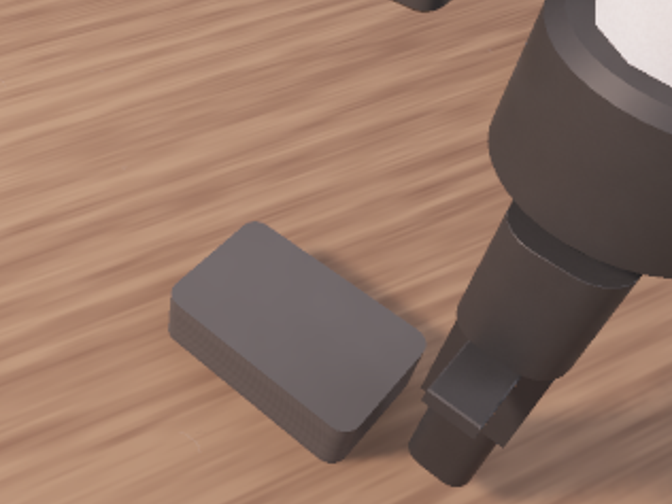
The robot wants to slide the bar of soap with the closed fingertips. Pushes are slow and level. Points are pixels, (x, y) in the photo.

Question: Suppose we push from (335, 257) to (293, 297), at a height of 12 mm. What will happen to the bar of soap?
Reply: It slides, and turns counterclockwise by about 10° (seen from above).
